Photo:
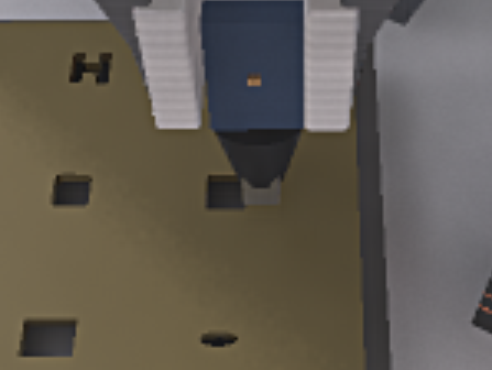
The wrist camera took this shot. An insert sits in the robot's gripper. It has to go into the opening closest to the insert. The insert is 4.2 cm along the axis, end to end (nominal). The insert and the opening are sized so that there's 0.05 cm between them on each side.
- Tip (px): (261, 191)
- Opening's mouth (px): (226, 191)
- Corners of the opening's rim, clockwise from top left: (206, 173), (247, 174), (246, 209), (204, 209)
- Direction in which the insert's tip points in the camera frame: [0.01, 0.68, 0.73]
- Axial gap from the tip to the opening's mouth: 0.7 mm
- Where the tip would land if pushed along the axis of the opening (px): (261, 193)
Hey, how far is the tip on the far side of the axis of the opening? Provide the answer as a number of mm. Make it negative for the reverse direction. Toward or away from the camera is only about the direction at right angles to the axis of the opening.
-1.0
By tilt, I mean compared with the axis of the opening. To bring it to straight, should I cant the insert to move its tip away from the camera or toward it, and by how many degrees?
Tip away from the camera, 10°
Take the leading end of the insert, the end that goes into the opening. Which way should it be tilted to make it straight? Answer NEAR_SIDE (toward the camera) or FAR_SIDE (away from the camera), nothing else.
FAR_SIDE
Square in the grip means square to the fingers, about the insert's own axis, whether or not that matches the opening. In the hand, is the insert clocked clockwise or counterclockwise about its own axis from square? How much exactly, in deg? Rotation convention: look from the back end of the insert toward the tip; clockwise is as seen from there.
0 degrees
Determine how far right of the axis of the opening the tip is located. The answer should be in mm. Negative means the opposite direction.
6.6
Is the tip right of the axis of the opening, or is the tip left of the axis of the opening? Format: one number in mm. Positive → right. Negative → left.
6.6
